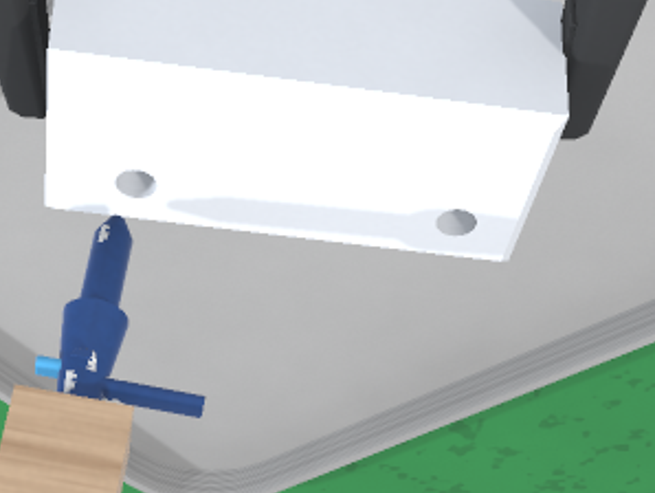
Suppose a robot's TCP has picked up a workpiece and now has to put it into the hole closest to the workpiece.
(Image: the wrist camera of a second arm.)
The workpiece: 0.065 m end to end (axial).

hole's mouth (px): (136, 184)
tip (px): (117, 220)
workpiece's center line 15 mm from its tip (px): (90, 344)
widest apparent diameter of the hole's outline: 42 px
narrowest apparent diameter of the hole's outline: 27 px
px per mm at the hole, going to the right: 10.1
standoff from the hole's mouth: 3 mm
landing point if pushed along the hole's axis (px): (119, 200)
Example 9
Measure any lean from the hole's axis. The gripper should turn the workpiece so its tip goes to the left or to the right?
So the tip goes to the left.
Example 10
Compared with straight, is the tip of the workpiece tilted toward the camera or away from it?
The tip is tilted 2.5° toward the camera.
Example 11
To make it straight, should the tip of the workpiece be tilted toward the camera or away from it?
The tip should be tilted 2.5° away from the camera.
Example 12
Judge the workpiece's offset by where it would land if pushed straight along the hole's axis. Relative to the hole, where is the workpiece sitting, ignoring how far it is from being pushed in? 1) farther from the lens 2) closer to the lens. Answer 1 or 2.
1
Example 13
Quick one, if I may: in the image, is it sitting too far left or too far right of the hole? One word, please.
left
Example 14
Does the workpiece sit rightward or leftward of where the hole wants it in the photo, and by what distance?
Leftward, 1 mm
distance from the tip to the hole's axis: 3 mm
